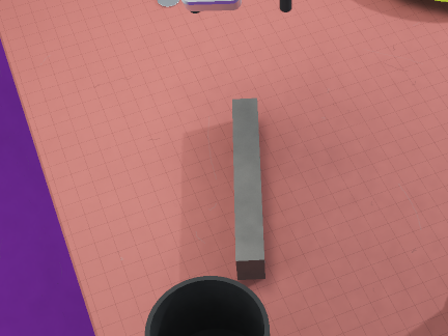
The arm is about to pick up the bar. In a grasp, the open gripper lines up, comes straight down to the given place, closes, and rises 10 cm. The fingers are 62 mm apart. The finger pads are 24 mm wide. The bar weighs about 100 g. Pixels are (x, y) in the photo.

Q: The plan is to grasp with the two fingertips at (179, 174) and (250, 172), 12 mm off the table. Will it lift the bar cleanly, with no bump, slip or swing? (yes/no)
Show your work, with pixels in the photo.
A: Way in: a finger hits the bar at (251, 168).
Answer: no
